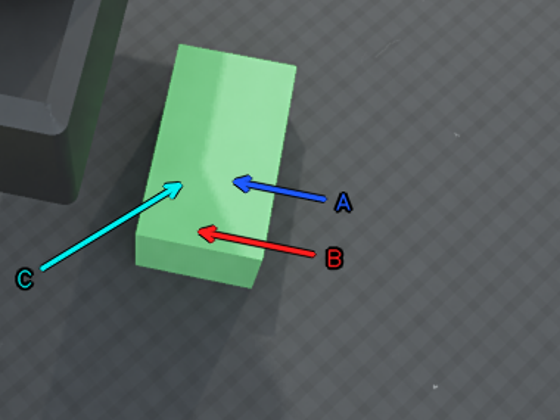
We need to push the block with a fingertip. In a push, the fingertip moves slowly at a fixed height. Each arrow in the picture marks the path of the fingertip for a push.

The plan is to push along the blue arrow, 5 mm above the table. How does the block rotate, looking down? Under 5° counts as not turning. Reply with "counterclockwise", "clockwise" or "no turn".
no turn

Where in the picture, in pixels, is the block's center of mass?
[215, 166]

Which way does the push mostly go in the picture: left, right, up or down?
left

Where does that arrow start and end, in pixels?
From [323, 199] to [236, 181]
